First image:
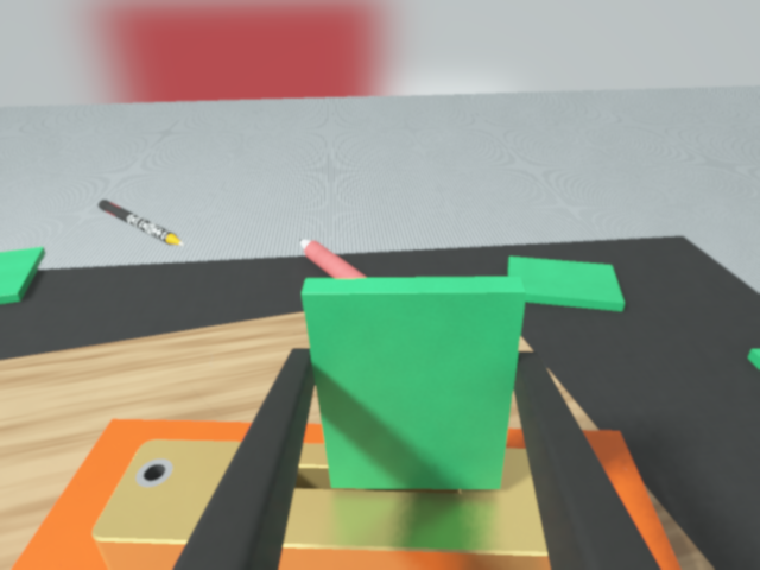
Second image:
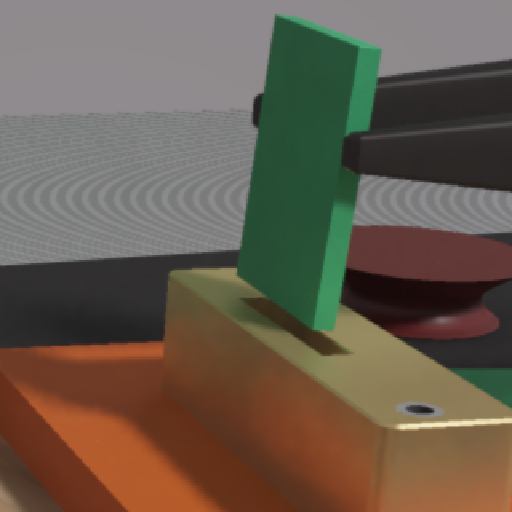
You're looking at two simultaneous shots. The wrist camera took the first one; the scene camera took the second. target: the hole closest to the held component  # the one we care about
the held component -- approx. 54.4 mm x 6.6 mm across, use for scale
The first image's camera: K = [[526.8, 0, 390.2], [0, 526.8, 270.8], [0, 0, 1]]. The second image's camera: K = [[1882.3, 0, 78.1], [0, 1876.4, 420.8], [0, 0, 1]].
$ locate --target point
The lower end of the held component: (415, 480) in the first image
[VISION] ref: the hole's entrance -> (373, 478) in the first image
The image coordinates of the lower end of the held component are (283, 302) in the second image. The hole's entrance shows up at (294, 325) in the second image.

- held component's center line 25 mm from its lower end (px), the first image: (414, 428)
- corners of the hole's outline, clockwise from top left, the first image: (292, 465), (457, 470), (459, 492), (287, 487)
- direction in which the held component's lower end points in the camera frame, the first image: [0.03, 0.84, 0.55]
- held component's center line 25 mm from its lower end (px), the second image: (296, 217)
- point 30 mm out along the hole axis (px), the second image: (304, 220)
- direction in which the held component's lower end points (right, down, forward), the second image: [-0.12, 0.94, 0.33]
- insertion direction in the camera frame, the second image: [-0.05, 0.94, 0.32]
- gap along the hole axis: 2.8 mm
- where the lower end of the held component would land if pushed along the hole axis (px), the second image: (282, 311)
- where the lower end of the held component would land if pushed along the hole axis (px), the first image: (414, 485)
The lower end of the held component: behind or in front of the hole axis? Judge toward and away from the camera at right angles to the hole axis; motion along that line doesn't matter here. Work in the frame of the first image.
in front
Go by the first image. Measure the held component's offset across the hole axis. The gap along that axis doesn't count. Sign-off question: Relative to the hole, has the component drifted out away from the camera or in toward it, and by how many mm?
In toward the camera, 2.9 mm
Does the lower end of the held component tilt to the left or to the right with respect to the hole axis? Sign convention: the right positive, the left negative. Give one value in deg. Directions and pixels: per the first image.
1
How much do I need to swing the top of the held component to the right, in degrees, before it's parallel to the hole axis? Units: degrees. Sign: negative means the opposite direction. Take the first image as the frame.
1
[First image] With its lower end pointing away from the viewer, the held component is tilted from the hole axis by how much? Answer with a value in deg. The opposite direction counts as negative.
3
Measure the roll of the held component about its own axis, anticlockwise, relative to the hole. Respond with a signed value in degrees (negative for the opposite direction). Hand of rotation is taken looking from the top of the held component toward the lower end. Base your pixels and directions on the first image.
0
